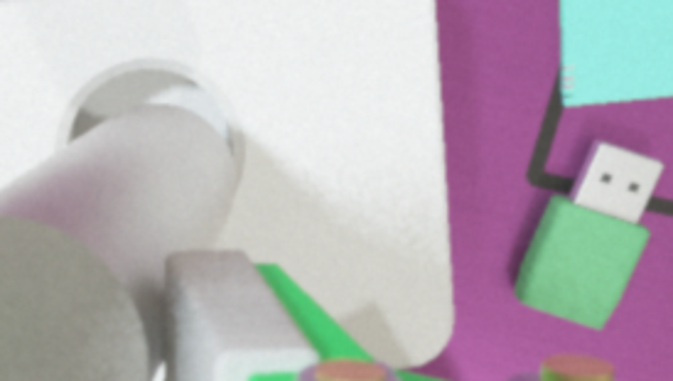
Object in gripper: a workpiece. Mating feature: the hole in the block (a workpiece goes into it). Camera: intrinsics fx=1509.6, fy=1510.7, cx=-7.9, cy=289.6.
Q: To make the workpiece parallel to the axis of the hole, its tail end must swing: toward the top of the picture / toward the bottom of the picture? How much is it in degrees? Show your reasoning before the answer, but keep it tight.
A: Leading end at [156, 182]
50 mm back along its center line: [110, 235]
If it were straight, that would be at [158, 262]
The difference has a component of 25.2 px toward the top of the picture
At about 7.84 px/mm, that's 25.2 / 7.84 = 3.2 mm
Its tail end leans asin(3.2 / 50) = 4° that way, so its leading end points toward the bottom of the picture
Answer: 4° down
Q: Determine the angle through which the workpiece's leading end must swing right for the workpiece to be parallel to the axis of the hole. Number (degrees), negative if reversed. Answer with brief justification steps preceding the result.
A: Leading end at [156, 182]
50 mm back along its center line: [110, 235]
If it were straight, that would be at [158, 262]
The difference has a component of 49.3 px left
At about 8.1 px/mm, that's 49.3 / 8.1 = 6.1 mm
Its tail end leans asin(6.1 / 50) = 7° that way, so its leading end points right
Answer: -7
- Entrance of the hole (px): [149, 153]
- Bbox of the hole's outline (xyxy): [65, 69, 233, 234]
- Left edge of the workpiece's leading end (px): [78, 179]
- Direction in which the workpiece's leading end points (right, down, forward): [0.22, -0.20, 0.96]
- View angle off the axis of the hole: 10°
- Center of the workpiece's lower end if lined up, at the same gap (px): [149, 179]
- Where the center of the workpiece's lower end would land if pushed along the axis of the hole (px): [156, 156]
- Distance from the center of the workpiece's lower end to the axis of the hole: 1.2 mm
